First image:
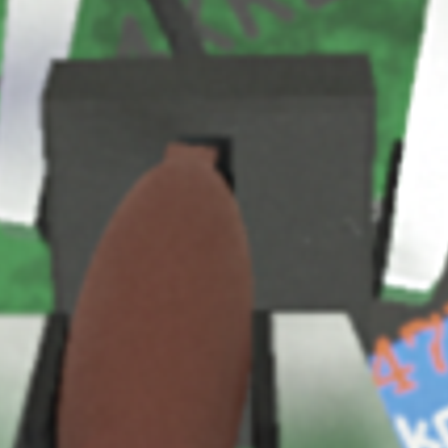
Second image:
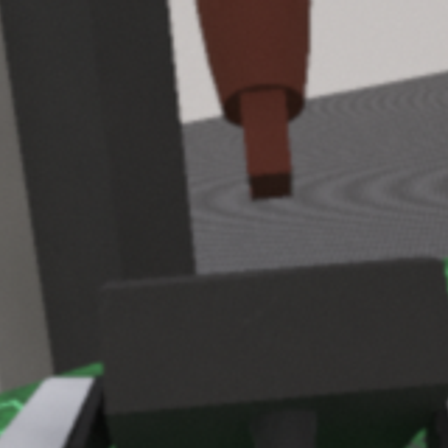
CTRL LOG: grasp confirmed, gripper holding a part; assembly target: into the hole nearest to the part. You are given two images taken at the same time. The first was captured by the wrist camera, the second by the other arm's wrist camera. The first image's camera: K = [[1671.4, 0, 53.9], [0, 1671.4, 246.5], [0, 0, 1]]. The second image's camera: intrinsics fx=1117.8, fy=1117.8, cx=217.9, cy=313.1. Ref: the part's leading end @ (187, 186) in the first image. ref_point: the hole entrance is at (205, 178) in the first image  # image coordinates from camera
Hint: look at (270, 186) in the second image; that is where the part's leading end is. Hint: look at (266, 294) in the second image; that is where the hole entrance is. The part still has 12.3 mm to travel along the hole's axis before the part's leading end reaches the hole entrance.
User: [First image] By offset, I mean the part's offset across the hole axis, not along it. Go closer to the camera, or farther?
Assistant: Farther.
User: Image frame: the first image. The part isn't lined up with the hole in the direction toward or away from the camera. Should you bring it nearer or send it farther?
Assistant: Farther
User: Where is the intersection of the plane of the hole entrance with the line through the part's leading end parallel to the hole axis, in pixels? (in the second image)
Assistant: (283, 279)
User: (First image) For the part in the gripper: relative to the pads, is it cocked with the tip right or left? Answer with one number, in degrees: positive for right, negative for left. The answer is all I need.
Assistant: 2
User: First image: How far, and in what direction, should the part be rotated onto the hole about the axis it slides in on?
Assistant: 7 degrees counterclockwise
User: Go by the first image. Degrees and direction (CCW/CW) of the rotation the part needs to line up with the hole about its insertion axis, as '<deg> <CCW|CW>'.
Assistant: 7 CCW
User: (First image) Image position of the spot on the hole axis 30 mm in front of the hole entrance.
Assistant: (199, 296)
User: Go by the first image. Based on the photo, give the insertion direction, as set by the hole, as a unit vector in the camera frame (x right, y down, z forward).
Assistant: [0.10, -0.46, 0.88]
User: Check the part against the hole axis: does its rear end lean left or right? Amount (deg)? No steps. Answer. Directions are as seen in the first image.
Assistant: left, 2°
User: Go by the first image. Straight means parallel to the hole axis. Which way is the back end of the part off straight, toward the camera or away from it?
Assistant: Toward the camera, by 6°.
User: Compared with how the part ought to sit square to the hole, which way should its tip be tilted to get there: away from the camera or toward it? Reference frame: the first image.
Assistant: Toward it
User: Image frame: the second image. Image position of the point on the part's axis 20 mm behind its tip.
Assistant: (256, 39)
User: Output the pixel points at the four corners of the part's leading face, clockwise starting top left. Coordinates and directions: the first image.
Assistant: (169, 144), (214, 149), (205, 227), (161, 222)
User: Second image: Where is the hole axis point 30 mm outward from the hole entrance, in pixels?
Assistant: (239, 83)
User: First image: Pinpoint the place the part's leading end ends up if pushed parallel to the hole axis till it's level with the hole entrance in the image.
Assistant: (190, 142)
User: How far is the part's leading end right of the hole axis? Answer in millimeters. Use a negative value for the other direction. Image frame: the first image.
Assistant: -2.0
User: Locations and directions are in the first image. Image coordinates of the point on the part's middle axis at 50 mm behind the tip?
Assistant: (156, 374)
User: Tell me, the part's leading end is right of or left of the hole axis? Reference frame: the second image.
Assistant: right
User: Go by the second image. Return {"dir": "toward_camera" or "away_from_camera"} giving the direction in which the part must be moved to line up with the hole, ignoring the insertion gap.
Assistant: {"dir": "away_from_camera"}
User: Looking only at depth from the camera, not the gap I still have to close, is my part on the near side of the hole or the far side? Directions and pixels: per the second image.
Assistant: It's on the near side.
